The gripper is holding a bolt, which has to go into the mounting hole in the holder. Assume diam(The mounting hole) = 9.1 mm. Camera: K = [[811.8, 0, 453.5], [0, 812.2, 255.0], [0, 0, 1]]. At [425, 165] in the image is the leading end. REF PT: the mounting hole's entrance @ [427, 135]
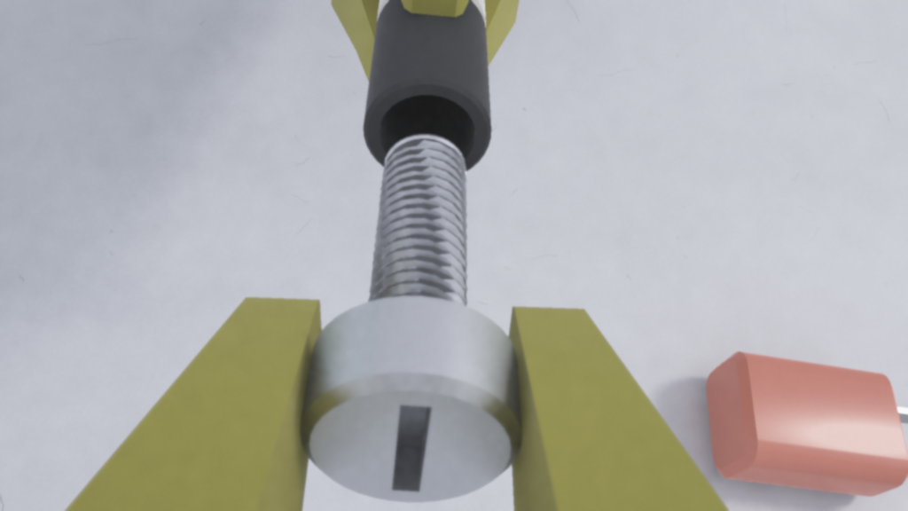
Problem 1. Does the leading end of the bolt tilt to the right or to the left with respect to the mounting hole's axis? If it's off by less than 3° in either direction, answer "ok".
ok

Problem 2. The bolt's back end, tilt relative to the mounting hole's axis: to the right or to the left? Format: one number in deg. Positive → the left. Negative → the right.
0

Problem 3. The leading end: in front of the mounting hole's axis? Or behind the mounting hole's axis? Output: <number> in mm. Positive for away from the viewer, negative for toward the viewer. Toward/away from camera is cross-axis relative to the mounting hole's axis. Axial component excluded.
3

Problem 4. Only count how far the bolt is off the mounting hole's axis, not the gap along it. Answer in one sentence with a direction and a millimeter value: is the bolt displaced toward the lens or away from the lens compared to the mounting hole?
It is displaced 3 mm away from the lens.

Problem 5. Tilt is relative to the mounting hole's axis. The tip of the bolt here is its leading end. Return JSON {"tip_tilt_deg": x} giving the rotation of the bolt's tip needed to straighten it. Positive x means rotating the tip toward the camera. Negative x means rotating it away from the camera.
{"tip_tilt_deg": 2}

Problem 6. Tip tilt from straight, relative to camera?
2° away from the camera.
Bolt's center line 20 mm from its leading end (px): [417, 322]
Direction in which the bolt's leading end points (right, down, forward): [0.01, -0.69, 0.72]
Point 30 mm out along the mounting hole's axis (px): [417, 401]
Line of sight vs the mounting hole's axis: 37°
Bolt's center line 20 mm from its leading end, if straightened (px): [418, 327]
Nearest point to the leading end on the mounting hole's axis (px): [427, 143]
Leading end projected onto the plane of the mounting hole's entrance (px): [425, 156]
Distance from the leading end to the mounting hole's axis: 3 mm
